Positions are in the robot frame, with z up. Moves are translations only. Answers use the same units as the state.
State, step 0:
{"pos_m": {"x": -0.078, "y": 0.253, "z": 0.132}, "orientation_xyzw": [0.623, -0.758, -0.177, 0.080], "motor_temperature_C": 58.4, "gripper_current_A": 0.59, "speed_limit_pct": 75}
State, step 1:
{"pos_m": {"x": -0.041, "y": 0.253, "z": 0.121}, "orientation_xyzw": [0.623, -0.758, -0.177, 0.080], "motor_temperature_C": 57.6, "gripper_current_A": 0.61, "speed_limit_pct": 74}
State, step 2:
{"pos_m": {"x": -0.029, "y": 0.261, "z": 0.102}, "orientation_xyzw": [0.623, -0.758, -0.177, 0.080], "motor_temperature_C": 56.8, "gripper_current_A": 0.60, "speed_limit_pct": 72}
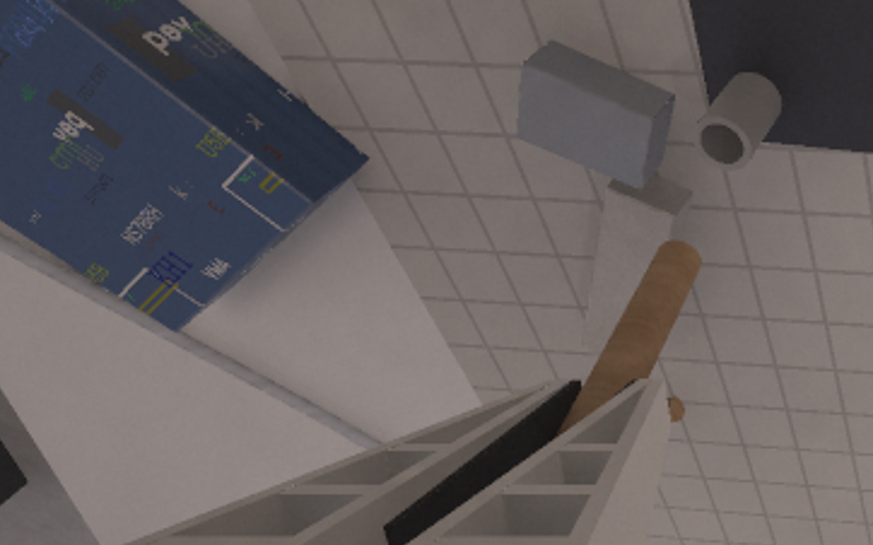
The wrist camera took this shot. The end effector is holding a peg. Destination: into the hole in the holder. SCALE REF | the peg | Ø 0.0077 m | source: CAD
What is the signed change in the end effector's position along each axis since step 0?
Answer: {"x": 0.049, "y": 0.008, "z": -0.030}
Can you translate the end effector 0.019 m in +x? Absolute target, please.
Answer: {"x": -0.010, "y": 0.261, "z": 0.102}
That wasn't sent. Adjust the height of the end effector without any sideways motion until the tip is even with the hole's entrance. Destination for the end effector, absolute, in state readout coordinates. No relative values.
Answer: {"x": -0.029, "y": 0.261, "z": 0.061}
